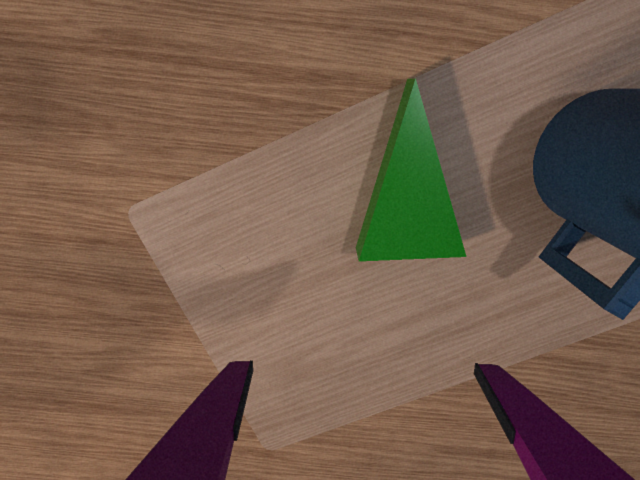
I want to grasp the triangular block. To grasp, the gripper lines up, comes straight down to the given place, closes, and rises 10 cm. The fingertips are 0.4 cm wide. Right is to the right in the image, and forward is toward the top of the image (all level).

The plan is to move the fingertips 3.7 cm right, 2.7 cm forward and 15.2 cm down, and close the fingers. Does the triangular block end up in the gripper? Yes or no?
Yes
